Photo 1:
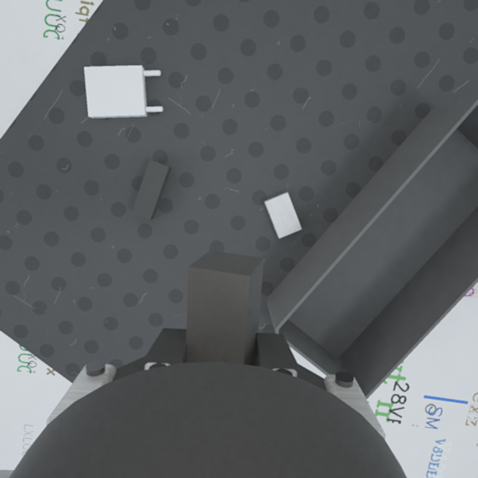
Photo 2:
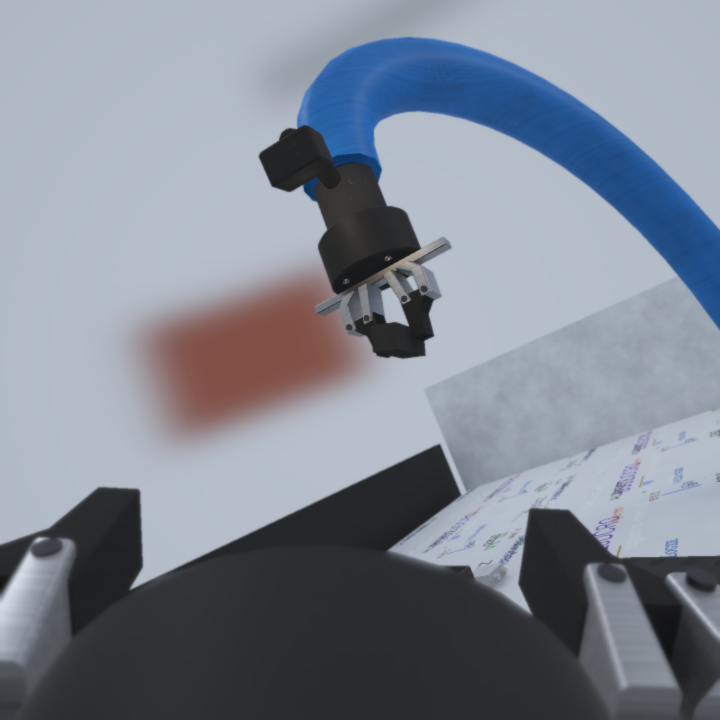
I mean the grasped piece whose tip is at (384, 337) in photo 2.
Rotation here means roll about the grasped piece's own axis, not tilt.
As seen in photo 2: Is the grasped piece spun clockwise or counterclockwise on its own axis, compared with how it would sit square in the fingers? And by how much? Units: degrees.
Clockwise, 17 deg
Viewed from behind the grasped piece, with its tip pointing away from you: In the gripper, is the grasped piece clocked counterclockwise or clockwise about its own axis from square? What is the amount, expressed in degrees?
Counterclockwise, 17 deg
